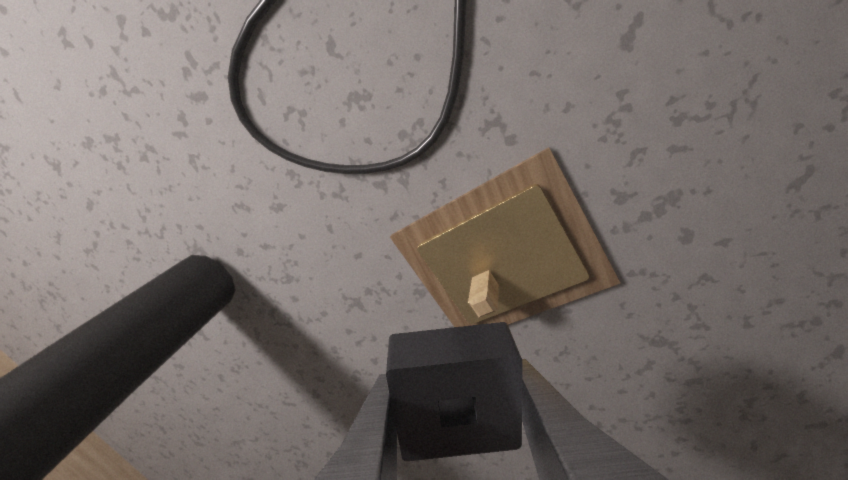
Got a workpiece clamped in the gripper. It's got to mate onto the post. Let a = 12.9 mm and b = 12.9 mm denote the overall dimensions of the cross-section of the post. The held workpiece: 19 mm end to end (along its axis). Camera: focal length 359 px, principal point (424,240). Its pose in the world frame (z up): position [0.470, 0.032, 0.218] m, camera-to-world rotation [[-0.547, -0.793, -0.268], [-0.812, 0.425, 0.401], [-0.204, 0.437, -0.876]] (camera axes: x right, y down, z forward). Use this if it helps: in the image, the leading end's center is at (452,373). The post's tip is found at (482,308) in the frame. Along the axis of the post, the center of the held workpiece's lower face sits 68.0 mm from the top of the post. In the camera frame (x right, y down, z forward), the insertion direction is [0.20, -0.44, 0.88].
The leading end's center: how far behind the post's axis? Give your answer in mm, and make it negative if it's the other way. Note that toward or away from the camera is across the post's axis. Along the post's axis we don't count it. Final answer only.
-15.0
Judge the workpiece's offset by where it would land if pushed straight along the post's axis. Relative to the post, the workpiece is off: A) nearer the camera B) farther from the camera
A
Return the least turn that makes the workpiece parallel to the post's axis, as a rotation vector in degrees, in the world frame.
[-13, 5, 0]
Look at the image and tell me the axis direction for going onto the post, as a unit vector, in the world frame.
[0.00, 0.00, -1.00]
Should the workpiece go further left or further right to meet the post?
right
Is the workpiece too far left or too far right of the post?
left
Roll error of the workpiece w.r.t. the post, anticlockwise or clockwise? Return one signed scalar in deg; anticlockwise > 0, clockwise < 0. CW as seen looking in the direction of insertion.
-28
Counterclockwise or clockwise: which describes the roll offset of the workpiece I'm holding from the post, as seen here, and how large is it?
Clockwise, 28°.
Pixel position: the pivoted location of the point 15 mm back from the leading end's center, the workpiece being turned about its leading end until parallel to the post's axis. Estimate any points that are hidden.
(446,403)
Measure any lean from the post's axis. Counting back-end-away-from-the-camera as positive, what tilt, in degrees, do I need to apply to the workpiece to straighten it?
4 degrees
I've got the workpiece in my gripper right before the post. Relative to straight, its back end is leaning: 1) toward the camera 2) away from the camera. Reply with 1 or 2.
1
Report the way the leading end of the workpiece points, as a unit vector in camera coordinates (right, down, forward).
[-0.04, -0.40, 0.92]
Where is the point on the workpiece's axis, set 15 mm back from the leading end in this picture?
(456,402)
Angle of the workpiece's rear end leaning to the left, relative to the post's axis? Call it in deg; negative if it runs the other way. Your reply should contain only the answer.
-14
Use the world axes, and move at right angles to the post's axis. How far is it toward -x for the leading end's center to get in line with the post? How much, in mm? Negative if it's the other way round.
18.1
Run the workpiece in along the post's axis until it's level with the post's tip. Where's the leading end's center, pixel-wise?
(468,284)
